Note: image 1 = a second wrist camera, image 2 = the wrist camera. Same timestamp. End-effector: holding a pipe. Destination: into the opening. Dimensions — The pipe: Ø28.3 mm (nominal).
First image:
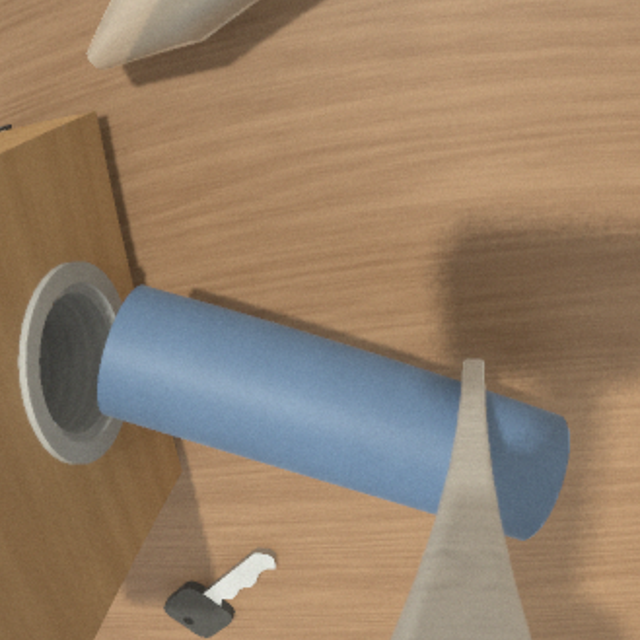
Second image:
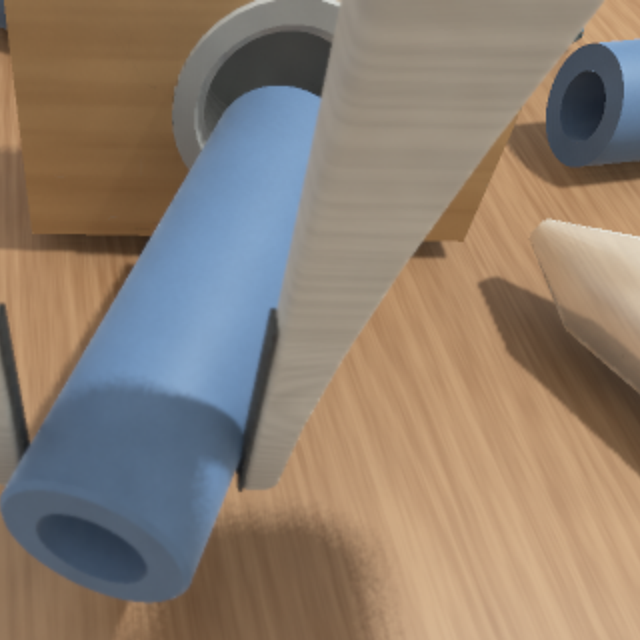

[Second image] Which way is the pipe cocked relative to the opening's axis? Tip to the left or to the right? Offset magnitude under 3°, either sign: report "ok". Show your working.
Tip at [282, 157]
50 mm back along its center line: [197, 331]
If it were straight, that would be at [311, 342]
The difference has a component of 110.8 px to the left
At about 6.27 px/mm, that's 110.8 / 6.27 = 17.7 mm
Its back end leans asin(17.7 / 50) = 21° that way, so its tip points to the right
Answer: Right
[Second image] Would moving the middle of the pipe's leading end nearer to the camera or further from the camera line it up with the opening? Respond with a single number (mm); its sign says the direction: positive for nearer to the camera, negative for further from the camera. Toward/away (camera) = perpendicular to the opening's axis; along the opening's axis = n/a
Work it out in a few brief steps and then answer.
The second image: tip at [282, 157], opening at [280, 114]
The first image: tip at [124, 350], opening at [85, 362]
Let g be the gap along the axis, d the offset away from the second image's camera, and s the offset to the right in the second image
s ≈ -1.0 mm
In the second image it looks 7.6 mm out along the axis: 0.52 g + 0.85 d = 7.6
In the first image it looks 8.6 mm out along the axis: 0.85 g + 0.37 d - 0.38 s = 8.6
Solving: g = 7.9 mm, d = 4.1 mm
Answer: 4.1
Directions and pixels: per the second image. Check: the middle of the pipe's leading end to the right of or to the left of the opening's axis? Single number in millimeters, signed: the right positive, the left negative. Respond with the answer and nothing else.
-1.0
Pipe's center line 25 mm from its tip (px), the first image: [235, 382]
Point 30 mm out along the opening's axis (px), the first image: [214, 357]
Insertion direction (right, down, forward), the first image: [-0.99, -0.03, 0.12]
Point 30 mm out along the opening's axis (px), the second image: [296, 210]
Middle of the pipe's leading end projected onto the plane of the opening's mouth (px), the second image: [278, 133]
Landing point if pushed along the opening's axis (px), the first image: [93, 351]
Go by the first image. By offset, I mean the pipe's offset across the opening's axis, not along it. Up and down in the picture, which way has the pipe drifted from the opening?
Up
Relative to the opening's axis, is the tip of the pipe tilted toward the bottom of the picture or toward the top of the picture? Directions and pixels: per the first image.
Up
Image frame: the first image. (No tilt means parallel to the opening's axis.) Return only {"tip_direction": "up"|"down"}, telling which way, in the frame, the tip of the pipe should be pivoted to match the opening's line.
{"tip_direction": "down"}
